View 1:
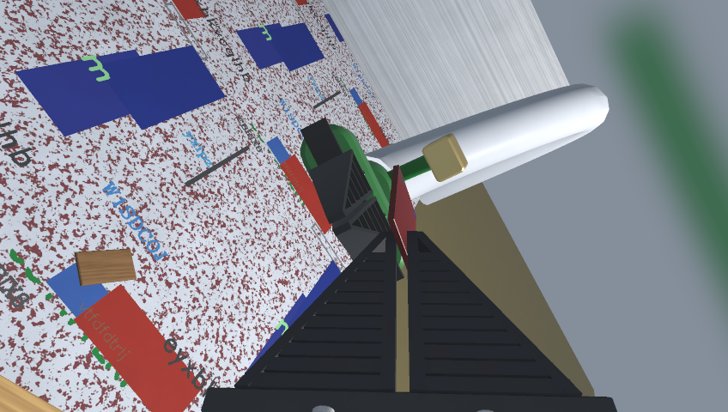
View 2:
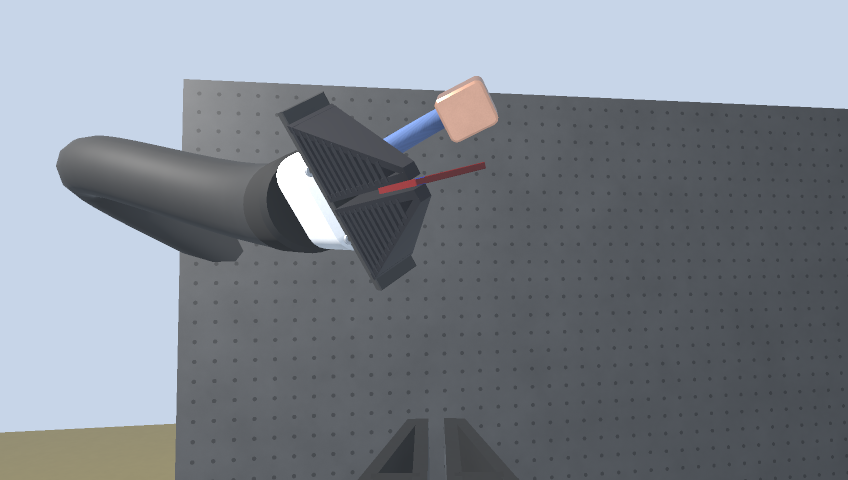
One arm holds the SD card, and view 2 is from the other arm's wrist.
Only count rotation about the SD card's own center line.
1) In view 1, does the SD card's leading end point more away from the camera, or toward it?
Away

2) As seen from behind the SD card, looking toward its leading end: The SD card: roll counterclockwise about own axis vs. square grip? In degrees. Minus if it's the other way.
16
